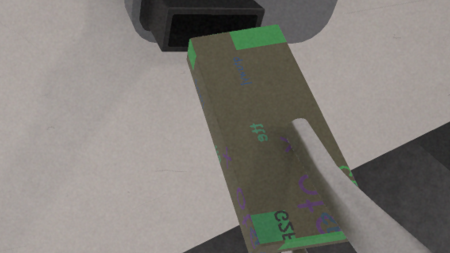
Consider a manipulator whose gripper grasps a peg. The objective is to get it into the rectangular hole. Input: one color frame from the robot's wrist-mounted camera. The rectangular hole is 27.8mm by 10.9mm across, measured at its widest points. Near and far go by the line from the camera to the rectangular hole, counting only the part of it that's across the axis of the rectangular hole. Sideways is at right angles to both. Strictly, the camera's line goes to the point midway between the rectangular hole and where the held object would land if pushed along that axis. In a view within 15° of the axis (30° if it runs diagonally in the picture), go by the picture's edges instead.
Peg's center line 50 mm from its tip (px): [289, 188]
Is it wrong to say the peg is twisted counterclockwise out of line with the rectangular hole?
No
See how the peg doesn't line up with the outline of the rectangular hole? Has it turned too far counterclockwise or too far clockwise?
counterclockwise
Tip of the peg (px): [230, 41]
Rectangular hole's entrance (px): [212, 30]
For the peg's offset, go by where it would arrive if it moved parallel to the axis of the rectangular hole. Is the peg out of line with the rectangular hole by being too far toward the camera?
No
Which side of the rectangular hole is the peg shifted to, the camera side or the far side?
The far side, 4.5 mm.
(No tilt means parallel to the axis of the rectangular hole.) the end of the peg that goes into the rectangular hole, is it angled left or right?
right
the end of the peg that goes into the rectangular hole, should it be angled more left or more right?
left
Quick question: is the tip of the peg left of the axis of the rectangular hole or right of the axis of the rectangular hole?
Right
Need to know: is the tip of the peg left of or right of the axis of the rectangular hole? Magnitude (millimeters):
Right, 2.0 mm
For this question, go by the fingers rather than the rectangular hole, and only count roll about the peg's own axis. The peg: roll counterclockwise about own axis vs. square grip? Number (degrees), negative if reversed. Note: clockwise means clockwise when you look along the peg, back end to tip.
7.9
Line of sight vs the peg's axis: 53.0°
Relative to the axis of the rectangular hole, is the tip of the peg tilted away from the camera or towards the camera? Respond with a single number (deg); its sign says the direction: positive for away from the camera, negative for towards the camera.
-18.4
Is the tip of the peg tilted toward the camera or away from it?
toward
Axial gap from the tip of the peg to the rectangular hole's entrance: 4.5 mm
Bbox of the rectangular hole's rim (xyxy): [167, 14, 258, 46]
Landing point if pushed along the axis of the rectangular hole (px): [225, 35]
